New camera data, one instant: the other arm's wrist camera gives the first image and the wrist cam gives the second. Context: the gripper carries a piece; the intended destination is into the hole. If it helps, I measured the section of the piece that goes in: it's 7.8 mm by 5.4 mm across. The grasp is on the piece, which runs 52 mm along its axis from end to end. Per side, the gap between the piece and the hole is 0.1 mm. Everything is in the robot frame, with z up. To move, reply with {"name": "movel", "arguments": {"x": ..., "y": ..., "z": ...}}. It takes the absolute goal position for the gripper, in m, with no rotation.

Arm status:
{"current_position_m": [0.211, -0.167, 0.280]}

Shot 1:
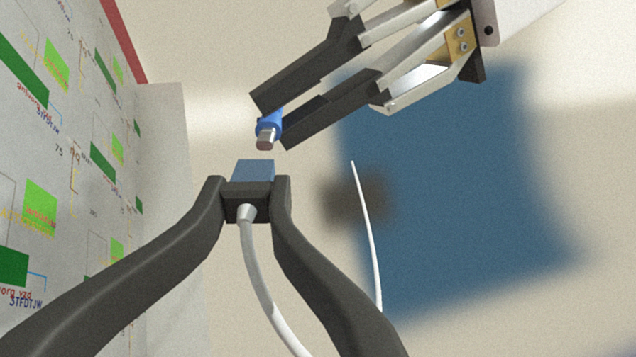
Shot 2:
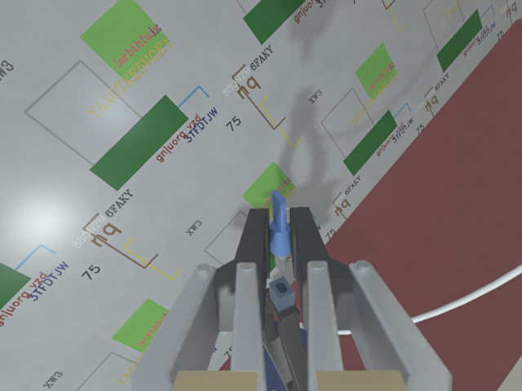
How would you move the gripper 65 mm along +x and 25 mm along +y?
{"name": "movel", "arguments": {"x": 0.276, "y": -0.142, "z": 0.280}}
